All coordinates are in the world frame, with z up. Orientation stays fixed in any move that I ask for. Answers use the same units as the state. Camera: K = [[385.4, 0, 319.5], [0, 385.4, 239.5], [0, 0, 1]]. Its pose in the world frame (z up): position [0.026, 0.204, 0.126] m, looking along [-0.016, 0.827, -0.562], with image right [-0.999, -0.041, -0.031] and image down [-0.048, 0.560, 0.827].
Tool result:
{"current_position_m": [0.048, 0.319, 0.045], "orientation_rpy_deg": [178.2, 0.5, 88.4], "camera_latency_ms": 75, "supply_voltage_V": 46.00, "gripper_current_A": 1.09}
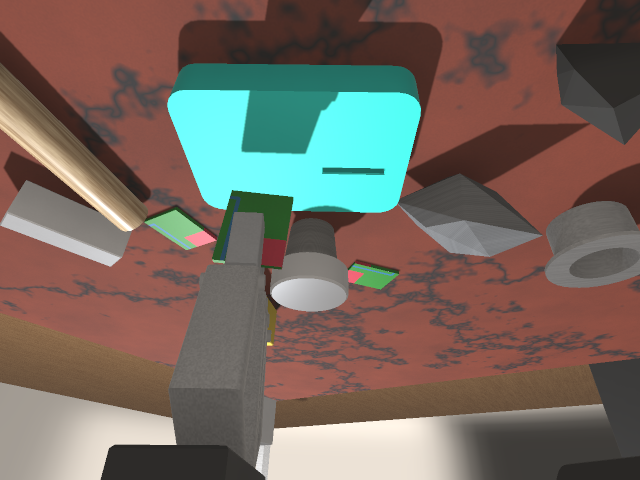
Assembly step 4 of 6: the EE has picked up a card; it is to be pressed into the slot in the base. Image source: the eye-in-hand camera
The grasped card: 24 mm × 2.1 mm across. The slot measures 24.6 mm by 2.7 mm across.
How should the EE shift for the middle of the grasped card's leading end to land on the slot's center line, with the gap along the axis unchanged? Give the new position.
[0.013, 0.316, 0.045]
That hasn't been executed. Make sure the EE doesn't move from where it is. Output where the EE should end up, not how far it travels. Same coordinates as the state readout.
[0.048, 0.319, 0.045]
